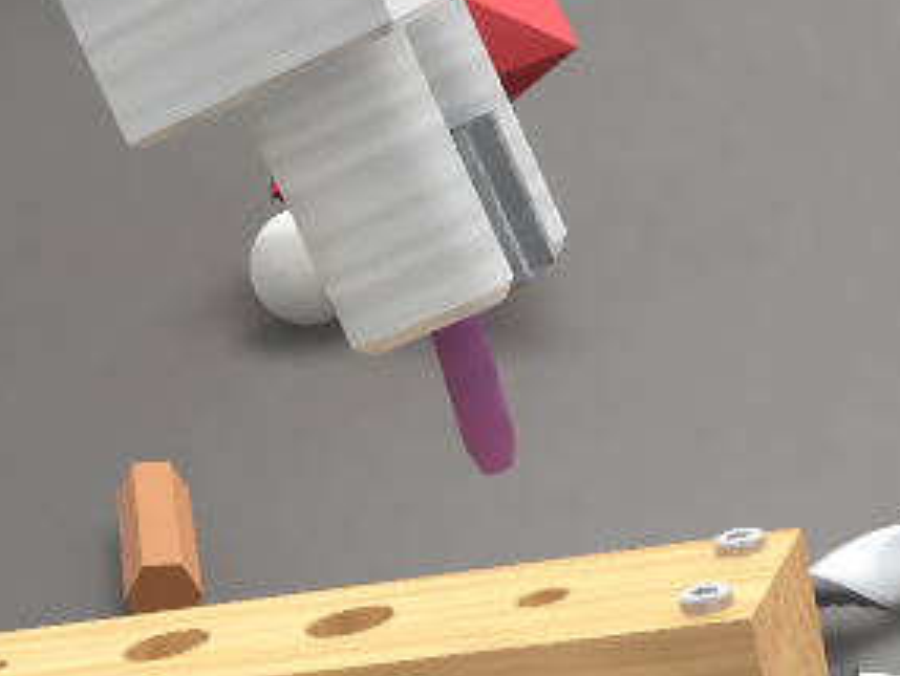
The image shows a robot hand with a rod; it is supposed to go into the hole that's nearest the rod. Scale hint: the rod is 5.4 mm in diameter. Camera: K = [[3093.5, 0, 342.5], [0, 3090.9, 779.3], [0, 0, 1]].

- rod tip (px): (497, 466)
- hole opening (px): (542, 597)
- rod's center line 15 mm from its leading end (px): (459, 335)
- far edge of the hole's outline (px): (540, 589)
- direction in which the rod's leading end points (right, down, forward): [0.28, 0.83, 0.48]
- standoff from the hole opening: 14.6 mm
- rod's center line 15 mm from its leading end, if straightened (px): (466, 326)
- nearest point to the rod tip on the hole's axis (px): (513, 464)
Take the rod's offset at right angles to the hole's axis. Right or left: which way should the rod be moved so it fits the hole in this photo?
right
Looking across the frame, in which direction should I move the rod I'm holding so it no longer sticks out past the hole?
To the right.
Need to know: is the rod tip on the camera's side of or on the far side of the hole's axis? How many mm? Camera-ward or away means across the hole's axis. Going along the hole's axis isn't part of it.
far side, 0.6 mm
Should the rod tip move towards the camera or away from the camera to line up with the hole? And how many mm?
towards, 0.6 mm
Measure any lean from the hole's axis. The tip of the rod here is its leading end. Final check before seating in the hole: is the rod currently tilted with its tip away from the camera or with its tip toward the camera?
It is tilted with its tip 11° away from the camera.
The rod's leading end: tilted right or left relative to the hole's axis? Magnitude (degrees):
right, 4°
